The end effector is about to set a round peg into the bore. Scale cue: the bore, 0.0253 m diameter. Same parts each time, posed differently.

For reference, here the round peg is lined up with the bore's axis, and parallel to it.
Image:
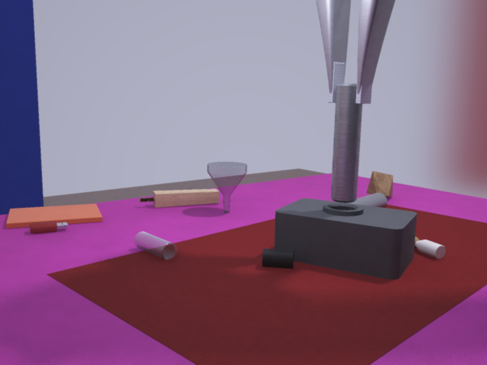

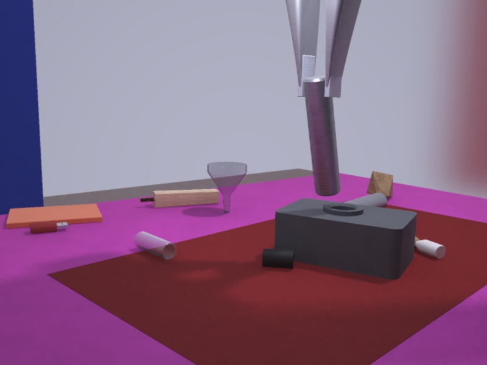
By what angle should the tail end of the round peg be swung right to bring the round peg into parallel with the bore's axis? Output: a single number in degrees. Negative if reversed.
7.6

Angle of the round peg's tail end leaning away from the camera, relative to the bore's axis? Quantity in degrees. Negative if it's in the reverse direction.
-8.9
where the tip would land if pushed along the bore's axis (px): (327, 206)
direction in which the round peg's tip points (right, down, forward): [0.14, 0.94, 0.30]

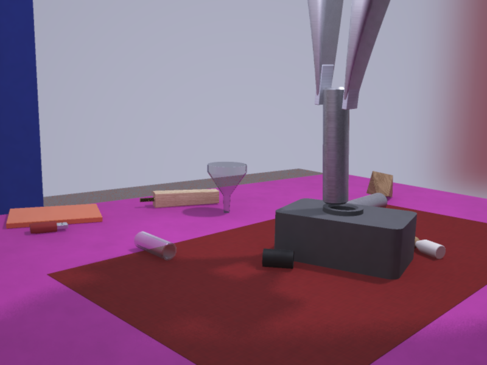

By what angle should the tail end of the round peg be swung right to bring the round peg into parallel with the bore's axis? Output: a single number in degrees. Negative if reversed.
2.5

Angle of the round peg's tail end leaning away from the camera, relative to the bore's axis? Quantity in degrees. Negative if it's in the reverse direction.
-0.6
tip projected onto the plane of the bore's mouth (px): (335, 205)
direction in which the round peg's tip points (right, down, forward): [0.03, 0.98, 0.18]

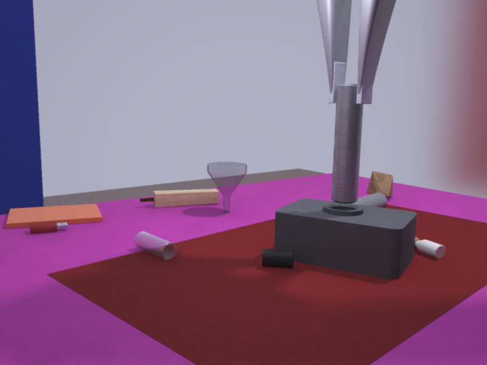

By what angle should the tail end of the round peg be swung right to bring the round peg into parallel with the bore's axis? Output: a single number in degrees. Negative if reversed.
0.0

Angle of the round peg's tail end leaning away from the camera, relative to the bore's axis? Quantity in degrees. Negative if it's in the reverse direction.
0.0
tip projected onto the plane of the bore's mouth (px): (343, 207)
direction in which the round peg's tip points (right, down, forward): [-0.02, 0.98, 0.18]

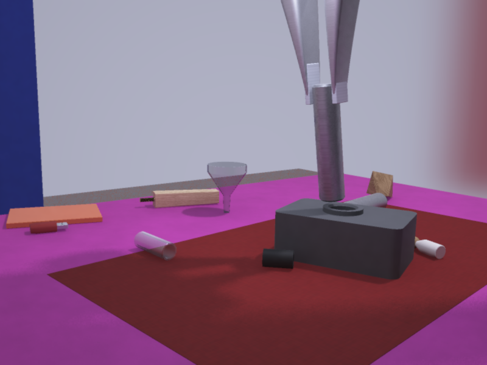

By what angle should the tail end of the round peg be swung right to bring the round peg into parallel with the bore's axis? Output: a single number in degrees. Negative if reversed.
6.0

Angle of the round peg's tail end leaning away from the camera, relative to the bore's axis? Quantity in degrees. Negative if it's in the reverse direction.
-3.4
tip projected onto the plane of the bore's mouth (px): (331, 205)
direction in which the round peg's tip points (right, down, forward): [0.10, 0.97, 0.21]

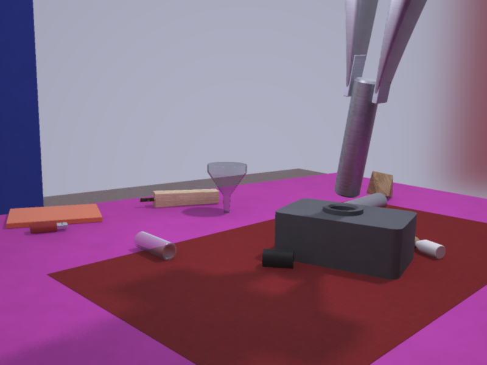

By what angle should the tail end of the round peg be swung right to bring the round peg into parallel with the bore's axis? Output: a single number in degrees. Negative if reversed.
-7.0

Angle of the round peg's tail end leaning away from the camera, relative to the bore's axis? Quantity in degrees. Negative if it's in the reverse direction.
-9.3
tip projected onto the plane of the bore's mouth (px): (345, 206)
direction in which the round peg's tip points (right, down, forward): [-0.11, 0.93, 0.35]

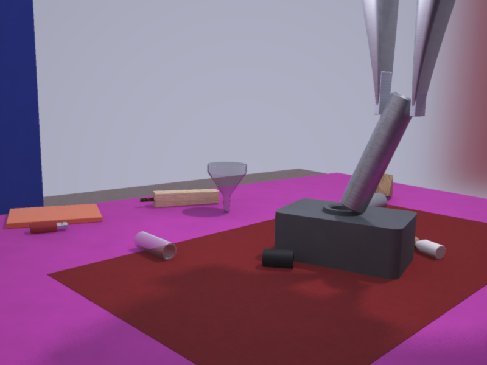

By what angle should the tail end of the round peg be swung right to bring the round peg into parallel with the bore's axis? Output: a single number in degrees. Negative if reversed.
-21.1

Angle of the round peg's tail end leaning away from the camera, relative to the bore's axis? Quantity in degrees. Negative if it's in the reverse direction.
-3.7
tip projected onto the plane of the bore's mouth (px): (351, 212)
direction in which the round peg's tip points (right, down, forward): [-0.36, 0.89, 0.30]

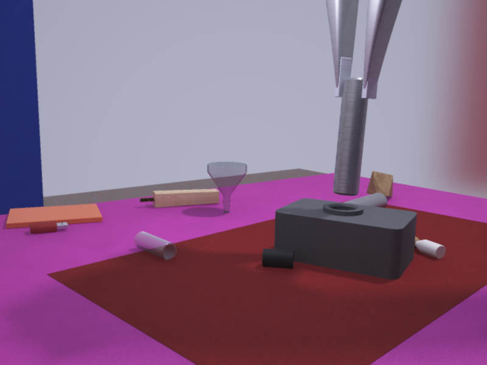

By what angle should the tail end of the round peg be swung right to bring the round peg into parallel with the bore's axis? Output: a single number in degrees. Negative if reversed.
-2.3

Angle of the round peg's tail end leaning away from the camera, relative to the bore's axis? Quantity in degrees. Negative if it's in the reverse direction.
4.3
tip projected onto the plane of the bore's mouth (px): (344, 205)
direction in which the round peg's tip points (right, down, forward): [-0.07, 0.99, 0.11]
